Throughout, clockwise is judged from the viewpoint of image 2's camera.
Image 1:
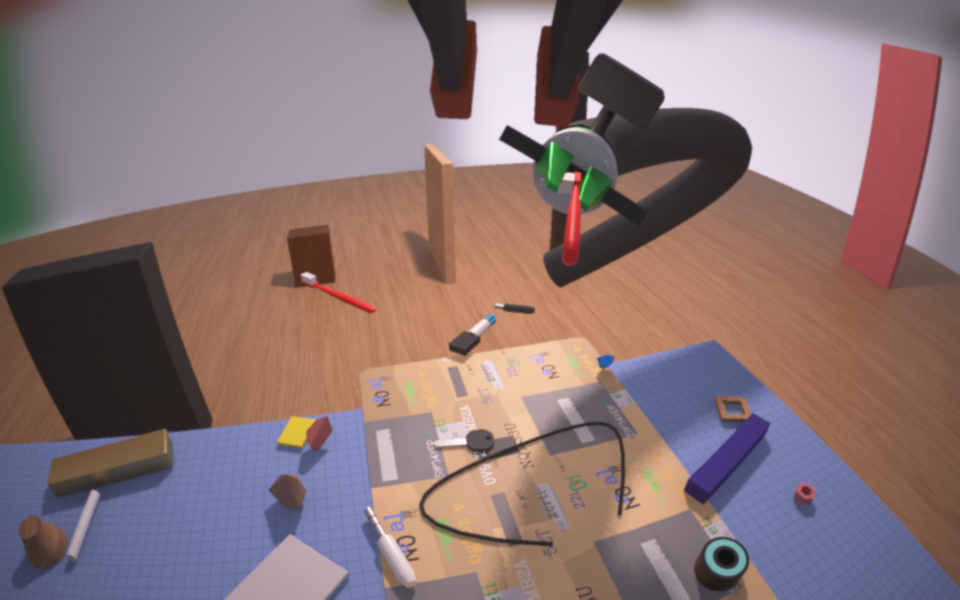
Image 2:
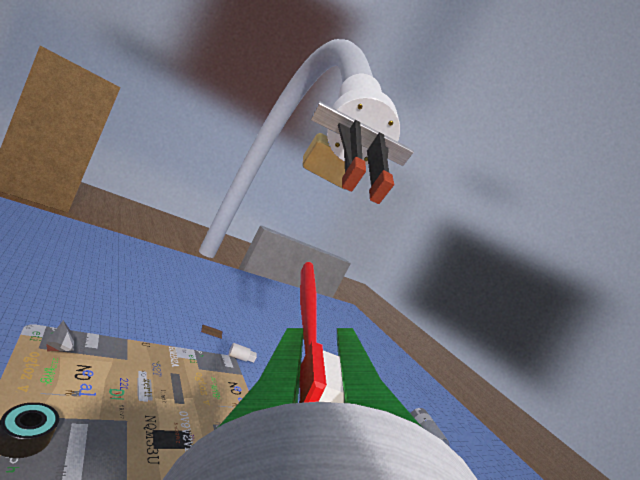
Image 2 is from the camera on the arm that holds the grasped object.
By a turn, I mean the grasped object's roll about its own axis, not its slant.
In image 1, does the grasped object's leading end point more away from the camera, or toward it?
toward
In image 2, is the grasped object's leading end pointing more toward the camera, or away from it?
away
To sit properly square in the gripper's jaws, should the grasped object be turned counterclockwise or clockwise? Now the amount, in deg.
counterclockwise, 23.8°
